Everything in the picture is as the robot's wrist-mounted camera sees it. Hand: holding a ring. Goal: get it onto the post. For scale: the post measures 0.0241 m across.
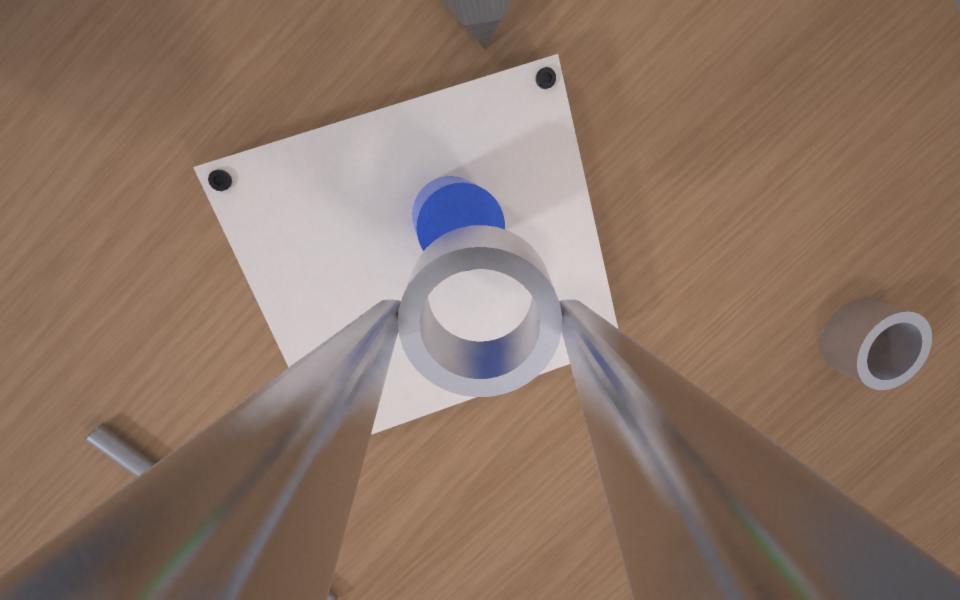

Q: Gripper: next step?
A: Swing the ring's back end 10° right and 4° up in the image, pivoting on its leading end. Move the ring 1.5 mm left and 12.6 mm up in the image. Then guide it straight on.
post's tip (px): [461, 228]
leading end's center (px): [480, 294]
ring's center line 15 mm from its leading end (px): [480, 319]
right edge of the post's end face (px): [504, 226]
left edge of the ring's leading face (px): [409, 293]
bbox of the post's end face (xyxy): [416, 182, 504, 271]
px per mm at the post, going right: 3.7
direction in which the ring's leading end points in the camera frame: [0.00, -0.37, 0.93]

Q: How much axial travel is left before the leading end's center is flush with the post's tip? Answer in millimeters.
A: Can't tell exactly from nearly end-on: about 15 to 30 mm. A look from the side would settle it.
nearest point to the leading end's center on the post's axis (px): [473, 243]
